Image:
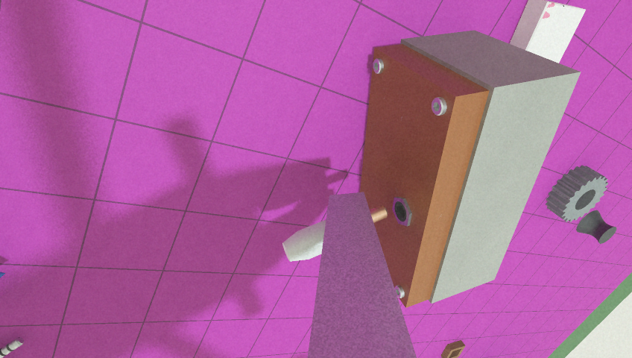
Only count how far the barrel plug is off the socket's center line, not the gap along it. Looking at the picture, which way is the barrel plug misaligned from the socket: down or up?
Up

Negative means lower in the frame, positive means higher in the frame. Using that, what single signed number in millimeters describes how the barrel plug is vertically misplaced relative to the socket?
+2.0 mm

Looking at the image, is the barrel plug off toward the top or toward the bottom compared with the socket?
It's off toward the top of the image.

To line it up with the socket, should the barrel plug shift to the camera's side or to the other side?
the camera's side

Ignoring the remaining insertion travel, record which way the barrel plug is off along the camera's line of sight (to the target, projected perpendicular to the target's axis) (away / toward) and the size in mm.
Away, 1.7 mm

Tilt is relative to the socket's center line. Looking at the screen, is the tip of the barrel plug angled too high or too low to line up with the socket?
Too high

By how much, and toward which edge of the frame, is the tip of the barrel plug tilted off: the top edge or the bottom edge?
7° toward the top edge

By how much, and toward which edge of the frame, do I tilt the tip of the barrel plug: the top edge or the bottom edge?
7° toward the bottom edge

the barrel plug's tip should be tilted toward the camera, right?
no
